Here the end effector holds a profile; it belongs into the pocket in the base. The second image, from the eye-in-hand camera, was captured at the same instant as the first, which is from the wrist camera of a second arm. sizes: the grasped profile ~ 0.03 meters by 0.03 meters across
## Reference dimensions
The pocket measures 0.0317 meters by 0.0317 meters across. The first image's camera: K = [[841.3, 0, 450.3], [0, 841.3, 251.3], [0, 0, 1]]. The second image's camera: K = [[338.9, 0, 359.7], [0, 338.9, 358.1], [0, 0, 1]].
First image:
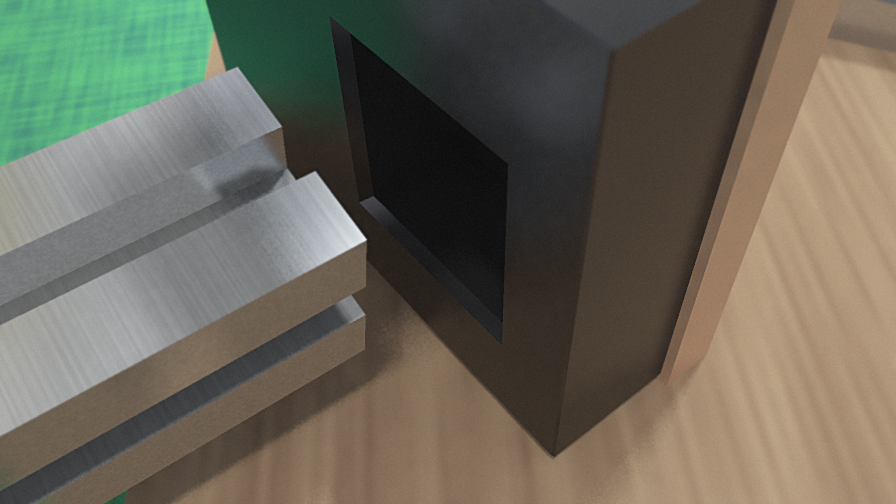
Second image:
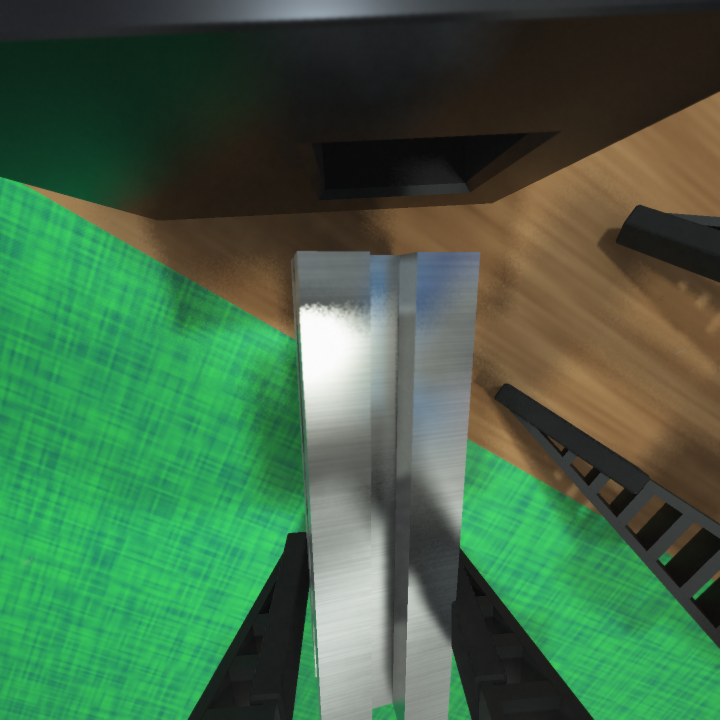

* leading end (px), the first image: (305, 217)
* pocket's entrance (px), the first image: (418, 187)
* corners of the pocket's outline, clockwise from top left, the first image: (338, 33), (497, 166), (493, 330), (364, 201)
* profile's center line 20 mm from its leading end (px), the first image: (166, 288)
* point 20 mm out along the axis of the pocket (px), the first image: (290, 261)
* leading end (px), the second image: (370, 257)
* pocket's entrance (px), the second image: (407, 175)
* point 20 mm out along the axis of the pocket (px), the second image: (409, 287)
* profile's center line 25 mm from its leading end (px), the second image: (370, 377)
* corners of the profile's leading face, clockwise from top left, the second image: (296, 251), (480, 252), (413, 260), (290, 260)
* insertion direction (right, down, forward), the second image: [-0.05, -0.97, -0.24]
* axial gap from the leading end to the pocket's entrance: 13.8 mm
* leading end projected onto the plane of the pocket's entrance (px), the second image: (366, 180)
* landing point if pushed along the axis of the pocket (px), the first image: (388, 170)
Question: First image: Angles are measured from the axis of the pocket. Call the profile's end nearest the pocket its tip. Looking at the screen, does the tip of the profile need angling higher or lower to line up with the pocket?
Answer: Higher
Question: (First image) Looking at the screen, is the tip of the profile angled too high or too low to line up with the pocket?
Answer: Too low
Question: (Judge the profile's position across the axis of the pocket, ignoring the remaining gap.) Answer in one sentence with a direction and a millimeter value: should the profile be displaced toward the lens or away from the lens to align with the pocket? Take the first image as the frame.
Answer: It should be displaced 6.5 mm toward the lens.
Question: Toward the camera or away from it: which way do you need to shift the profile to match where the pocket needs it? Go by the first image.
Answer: Toward
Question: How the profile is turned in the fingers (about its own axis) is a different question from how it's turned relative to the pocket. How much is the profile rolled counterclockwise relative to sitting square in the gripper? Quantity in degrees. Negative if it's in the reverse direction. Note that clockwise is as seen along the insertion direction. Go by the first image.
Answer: -11
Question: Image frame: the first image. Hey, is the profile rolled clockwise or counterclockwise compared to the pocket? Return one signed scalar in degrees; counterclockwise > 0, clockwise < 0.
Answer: -11
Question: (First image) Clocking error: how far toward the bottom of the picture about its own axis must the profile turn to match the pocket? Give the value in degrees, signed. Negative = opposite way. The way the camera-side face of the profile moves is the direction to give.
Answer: -11
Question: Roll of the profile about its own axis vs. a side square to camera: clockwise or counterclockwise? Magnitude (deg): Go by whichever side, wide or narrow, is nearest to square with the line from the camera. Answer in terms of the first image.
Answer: counterclockwise, 30 degrees
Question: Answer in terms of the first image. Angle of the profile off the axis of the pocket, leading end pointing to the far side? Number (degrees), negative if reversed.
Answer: -1
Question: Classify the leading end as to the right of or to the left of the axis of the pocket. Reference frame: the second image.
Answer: left
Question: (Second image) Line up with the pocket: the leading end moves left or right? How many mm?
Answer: right, 7.5 mm
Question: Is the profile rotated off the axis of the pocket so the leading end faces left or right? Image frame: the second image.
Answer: right
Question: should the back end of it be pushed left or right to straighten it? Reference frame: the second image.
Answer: right
